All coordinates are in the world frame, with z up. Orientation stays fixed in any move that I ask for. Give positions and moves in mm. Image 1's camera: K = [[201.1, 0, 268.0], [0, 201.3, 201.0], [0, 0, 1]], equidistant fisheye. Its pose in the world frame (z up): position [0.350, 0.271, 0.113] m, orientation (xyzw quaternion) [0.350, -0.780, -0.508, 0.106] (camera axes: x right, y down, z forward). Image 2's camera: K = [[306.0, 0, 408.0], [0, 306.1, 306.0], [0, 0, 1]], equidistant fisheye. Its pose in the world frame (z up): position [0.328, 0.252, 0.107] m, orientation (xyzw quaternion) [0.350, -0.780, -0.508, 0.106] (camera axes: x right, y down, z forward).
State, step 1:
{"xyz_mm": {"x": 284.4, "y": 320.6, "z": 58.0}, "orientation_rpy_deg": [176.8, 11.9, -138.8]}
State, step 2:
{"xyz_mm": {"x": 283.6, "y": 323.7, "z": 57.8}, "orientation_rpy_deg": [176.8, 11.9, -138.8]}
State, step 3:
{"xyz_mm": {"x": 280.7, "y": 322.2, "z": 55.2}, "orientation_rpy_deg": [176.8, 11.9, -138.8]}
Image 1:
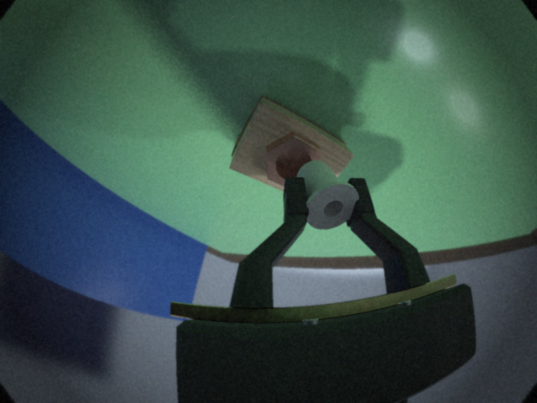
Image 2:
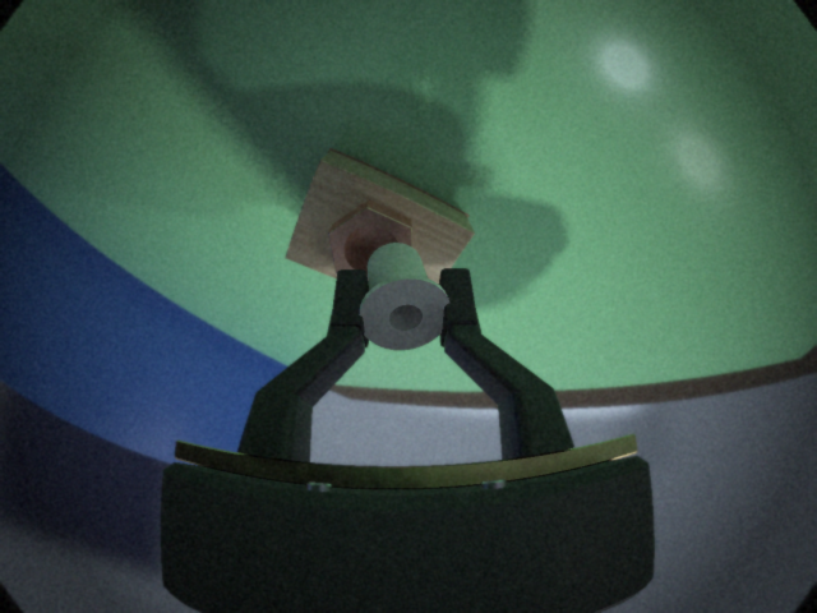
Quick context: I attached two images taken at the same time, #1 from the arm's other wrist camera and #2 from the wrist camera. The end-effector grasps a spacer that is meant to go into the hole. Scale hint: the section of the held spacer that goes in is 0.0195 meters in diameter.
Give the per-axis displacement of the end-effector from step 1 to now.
{"x": -3.7, "y": 1.6, "z": -2.8}
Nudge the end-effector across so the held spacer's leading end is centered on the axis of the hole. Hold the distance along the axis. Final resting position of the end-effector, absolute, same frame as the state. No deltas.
{"x": 287.2, "y": 328.5, "z": 57.3}
